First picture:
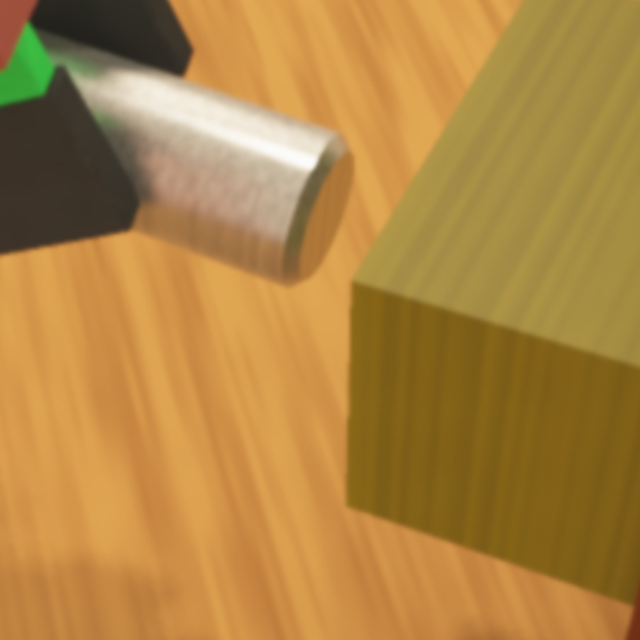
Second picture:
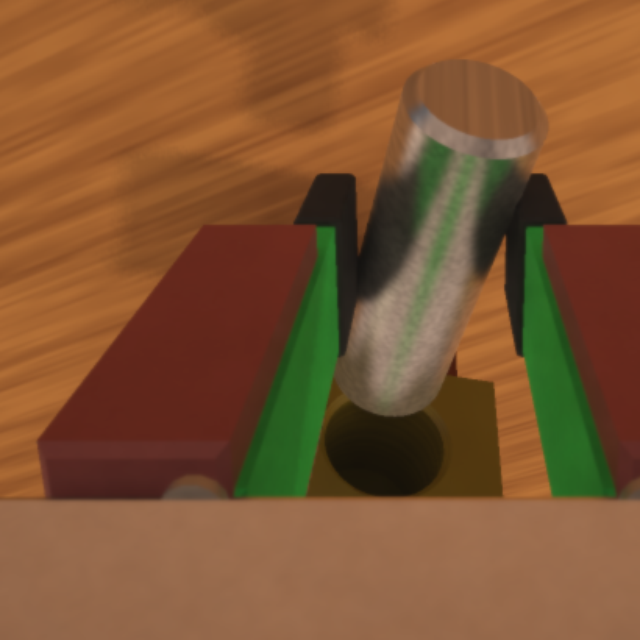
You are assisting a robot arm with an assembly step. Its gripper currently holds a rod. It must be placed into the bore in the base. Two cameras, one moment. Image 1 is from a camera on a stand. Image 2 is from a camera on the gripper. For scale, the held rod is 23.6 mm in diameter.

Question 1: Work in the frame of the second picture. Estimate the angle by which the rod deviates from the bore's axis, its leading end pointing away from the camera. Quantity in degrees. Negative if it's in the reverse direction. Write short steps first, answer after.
If it were straight, the rod would be seen about 41° from end-on
It's seen about 36° from end-on
Its back end leans 41 - 36 = 5° toward the camera, so its leading end points away from the camera
Final answer: 5
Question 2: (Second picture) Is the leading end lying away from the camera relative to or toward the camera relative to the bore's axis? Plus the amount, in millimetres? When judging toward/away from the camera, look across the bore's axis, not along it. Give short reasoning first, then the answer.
The second picture: leading end at [386, 372], bore at [386, 439]
The first picture: leading end at [327, 216], bore at [458, 216]
Let g be the gap along the axis, d the offset away from the second picture's camera, and s the offset to the right in the second picture
s ≈ -4.6 mm
In the second picture it looks 12.8 mm out along the axis: 0.6 g + 0.8 d + 0.02 s = 12.8
In the first picture it looks 18.1 mm out along the axis: 0.97 g - 0.19 d - 0.13 s = 18.1
Solving: g = 18.5 mm, d = 2.3 mm
Final answer: Away, 2.3 mm
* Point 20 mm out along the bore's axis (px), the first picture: [328, 180]
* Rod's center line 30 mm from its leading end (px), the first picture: [144, 151]
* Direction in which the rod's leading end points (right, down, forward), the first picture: [0.89, 0.37, -0.26]
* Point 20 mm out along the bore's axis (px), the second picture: [406, 381]
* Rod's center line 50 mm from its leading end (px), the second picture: [442, 206]
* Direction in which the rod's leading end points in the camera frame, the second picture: [-0.23, 0.71, 0.66]
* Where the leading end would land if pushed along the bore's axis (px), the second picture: [369, 424]
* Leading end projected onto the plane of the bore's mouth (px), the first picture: [446, 250]
